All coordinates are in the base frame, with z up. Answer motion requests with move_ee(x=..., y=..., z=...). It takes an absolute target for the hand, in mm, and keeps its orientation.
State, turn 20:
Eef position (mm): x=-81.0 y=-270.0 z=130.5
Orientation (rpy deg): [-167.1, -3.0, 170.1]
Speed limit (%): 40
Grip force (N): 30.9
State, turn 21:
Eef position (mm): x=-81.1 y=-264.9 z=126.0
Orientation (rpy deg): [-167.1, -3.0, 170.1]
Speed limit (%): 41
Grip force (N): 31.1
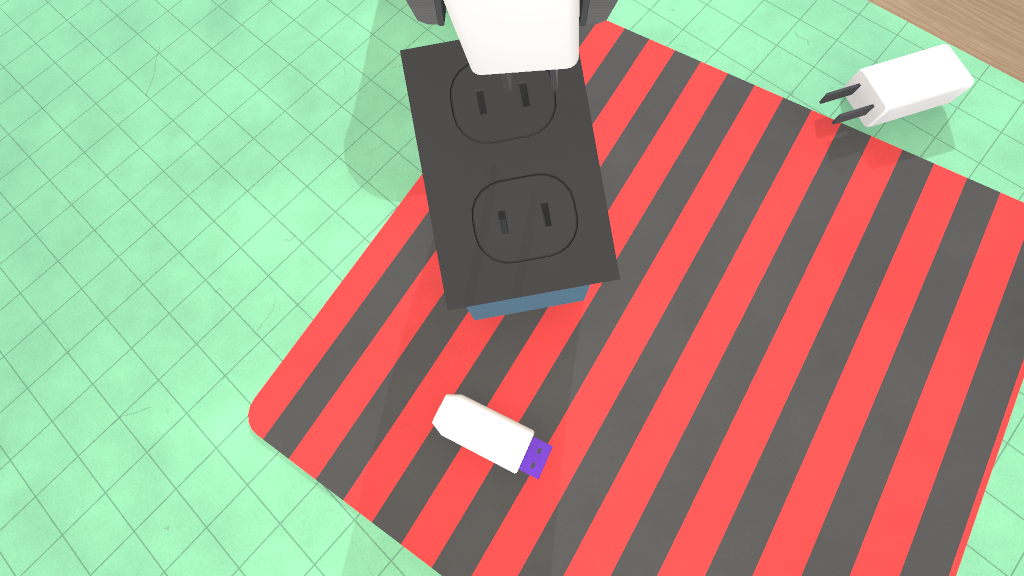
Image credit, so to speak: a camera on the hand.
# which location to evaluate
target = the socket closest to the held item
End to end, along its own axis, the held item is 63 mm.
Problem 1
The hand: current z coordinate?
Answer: 126.0 mm

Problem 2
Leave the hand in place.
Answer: move_ee(x=-81.1, y=-264.9, z=126.0)

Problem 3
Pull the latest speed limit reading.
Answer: 41%

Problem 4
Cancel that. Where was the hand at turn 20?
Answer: x=-81.0 y=-270.0 z=130.5
